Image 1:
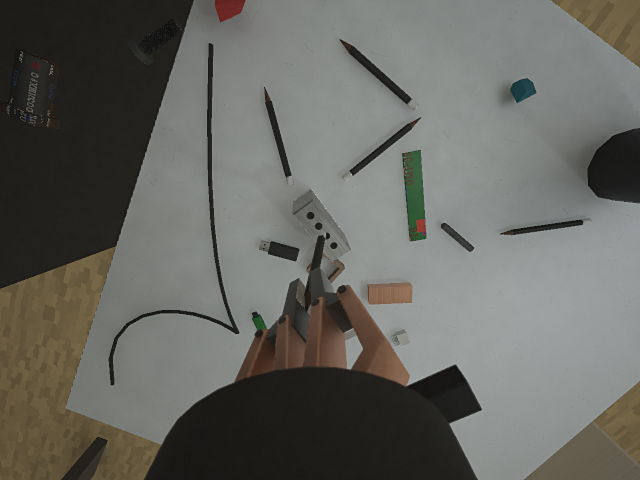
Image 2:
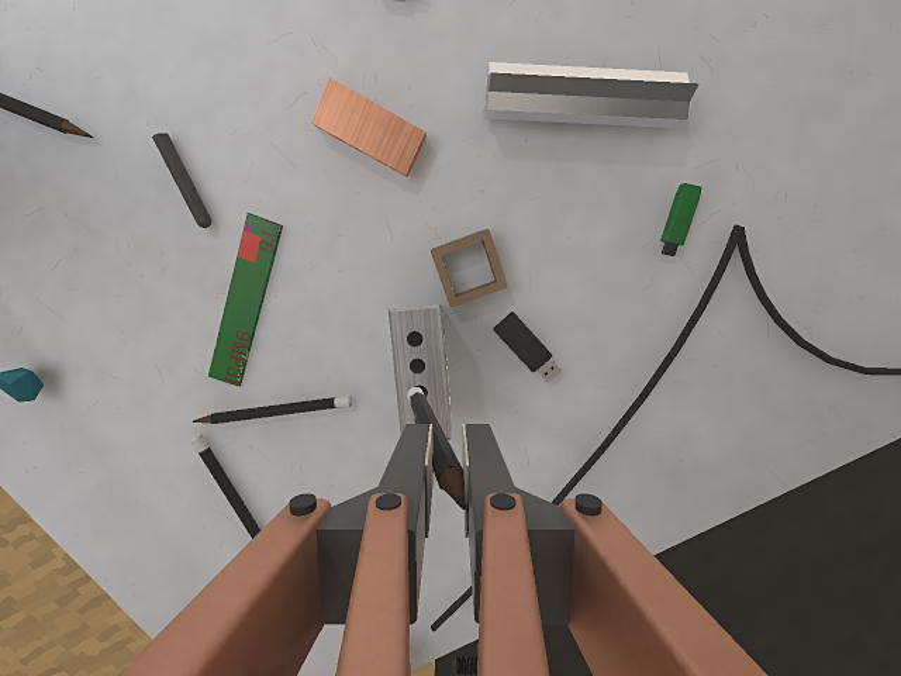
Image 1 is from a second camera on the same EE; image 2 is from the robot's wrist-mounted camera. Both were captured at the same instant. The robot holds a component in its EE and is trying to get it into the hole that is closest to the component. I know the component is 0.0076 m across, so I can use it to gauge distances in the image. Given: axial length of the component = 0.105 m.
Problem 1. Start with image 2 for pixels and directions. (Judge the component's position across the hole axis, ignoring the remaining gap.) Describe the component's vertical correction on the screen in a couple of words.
Move it down
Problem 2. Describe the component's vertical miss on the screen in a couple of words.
Too far up
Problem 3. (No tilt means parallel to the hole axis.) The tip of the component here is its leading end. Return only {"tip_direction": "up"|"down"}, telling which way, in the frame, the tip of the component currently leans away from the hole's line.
{"tip_direction": "up"}
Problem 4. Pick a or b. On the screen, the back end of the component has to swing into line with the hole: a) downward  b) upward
b
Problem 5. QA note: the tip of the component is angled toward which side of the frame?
Left
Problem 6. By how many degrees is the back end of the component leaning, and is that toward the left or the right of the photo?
11°, toward the right.
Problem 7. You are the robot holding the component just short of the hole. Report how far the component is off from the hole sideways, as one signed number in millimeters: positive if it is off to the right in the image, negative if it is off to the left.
-1 mm
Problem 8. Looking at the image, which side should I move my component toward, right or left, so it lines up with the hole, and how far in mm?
Right, 1 mm
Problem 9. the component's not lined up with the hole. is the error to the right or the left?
to the left
